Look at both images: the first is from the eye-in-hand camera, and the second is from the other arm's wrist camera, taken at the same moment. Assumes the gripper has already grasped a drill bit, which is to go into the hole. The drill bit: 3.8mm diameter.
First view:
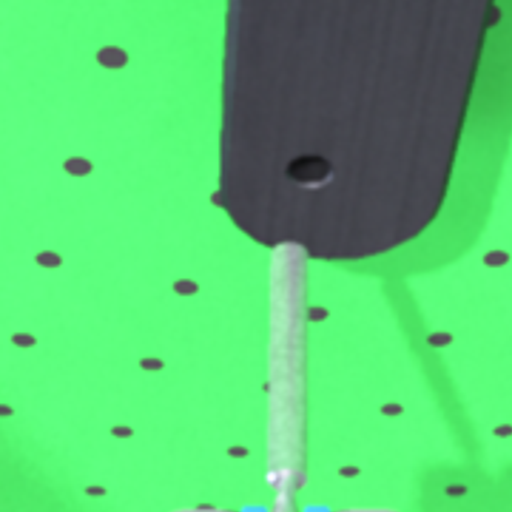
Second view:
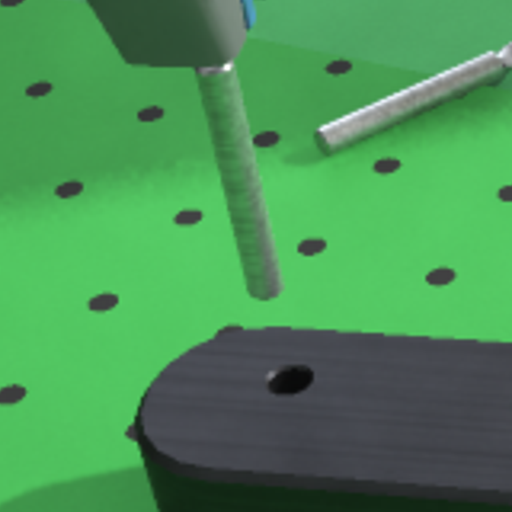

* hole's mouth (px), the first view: (309, 171)
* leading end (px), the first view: (289, 252)
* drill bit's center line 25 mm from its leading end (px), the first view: (287, 460)
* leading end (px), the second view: (266, 291)
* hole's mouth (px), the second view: (289, 379)
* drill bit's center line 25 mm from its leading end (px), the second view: (218, 84)
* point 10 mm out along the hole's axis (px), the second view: (271, 304)
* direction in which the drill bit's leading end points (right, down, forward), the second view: [0.04, 0.76, 0.64]
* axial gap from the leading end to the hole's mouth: 10.1 mm
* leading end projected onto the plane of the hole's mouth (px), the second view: (285, 366)
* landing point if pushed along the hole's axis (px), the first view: (289, 178)

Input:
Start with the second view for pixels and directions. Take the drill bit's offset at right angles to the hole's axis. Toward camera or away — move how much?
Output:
2.3 mm toward the camera.

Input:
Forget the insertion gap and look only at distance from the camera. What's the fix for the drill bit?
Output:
Move it toward the camera.

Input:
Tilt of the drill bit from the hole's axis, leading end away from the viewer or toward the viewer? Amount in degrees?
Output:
0 deg

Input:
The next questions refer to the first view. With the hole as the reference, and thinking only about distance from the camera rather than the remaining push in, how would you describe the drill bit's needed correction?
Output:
Closer to the camera

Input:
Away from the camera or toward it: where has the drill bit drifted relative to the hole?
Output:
Away from it
